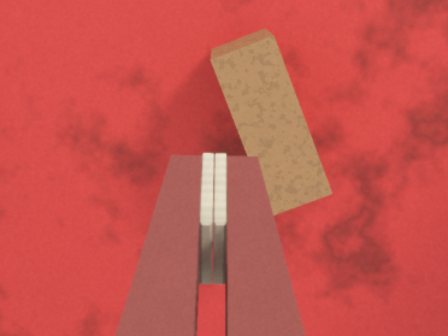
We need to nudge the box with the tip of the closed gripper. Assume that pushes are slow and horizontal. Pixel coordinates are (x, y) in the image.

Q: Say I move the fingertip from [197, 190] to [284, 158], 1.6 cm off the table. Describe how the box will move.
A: It slides, and turns counterclockwise by about 30° (seen from above).
